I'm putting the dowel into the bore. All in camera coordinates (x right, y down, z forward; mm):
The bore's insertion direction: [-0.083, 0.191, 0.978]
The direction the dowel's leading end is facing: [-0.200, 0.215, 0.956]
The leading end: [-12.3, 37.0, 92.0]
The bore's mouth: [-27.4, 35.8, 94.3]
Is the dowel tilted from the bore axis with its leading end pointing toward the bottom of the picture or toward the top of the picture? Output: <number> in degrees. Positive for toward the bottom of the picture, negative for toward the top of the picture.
2
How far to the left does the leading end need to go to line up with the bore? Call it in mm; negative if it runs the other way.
14.9
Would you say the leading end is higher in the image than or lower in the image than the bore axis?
Lower
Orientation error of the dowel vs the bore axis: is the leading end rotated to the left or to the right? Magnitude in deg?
Left, 7 deg
